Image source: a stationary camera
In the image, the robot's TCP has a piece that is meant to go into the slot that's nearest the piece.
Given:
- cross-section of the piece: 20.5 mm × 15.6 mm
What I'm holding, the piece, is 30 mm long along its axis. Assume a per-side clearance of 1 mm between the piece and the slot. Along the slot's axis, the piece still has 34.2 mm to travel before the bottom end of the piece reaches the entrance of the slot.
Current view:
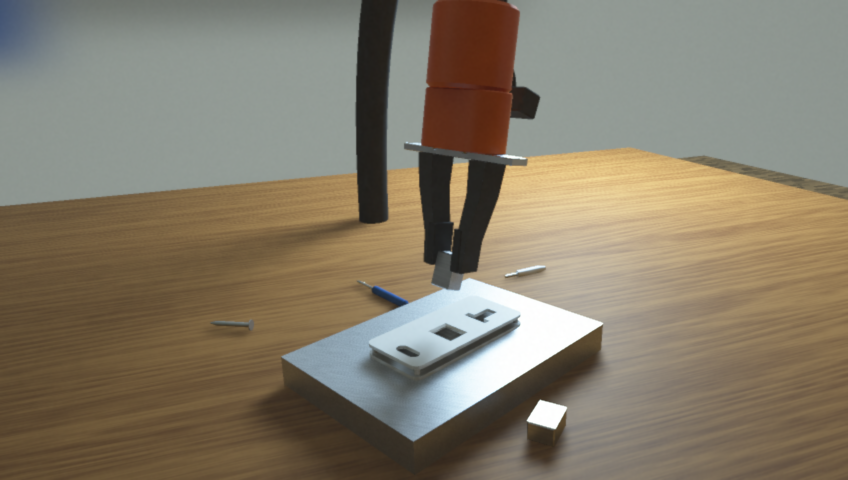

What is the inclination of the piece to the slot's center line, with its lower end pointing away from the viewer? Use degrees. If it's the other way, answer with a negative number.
-14.2
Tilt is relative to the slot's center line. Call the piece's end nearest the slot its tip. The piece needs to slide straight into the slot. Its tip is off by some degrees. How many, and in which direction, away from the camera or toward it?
14.2 degrees, toward the camera.
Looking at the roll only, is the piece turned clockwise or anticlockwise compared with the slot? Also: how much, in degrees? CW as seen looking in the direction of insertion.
0.0 degrees
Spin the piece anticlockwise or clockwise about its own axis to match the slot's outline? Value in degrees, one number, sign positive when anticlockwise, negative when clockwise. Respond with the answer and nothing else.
0.0
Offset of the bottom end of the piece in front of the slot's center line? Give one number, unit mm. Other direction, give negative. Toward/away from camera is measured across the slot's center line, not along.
-15.2
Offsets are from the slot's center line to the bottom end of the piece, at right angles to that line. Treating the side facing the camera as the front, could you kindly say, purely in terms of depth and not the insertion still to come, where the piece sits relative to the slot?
Behind it
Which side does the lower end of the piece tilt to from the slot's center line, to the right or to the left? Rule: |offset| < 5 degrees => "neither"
Left
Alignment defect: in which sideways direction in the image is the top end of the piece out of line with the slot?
Right
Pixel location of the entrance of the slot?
(447, 331)
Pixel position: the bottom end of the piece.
(445, 287)
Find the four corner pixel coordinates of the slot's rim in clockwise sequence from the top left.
(431, 331), (445, 324), (464, 332), (450, 339)
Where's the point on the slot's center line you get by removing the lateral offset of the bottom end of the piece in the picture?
(447, 294)
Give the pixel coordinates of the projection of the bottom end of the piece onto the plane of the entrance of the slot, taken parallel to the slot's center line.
(445, 323)
